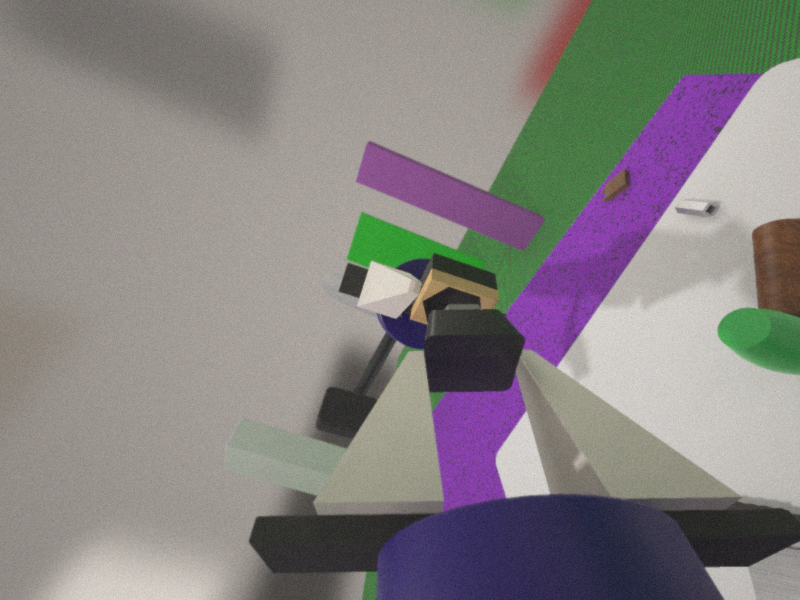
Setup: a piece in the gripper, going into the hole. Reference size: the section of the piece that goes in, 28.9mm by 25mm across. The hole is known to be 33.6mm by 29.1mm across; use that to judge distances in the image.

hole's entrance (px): (452, 310)
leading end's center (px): (460, 323)
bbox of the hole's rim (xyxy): [424, 288, 480, 330]
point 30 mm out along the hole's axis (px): (452, 355)
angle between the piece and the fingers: 0 deg
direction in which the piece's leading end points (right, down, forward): [-0.01, -0.59, 0.81]
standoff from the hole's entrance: 13.5 mm
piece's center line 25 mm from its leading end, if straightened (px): (460, 364)
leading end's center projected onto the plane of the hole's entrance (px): (459, 304)
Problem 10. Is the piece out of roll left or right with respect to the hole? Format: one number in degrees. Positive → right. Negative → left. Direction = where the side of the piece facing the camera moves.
-18
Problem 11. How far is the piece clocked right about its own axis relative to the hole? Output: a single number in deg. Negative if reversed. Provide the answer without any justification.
-18
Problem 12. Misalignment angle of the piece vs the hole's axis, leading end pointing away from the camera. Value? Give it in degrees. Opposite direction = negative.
7
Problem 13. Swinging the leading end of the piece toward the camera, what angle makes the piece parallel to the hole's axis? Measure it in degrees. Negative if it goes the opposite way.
7
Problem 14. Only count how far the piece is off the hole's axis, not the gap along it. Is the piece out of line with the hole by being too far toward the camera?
Yes
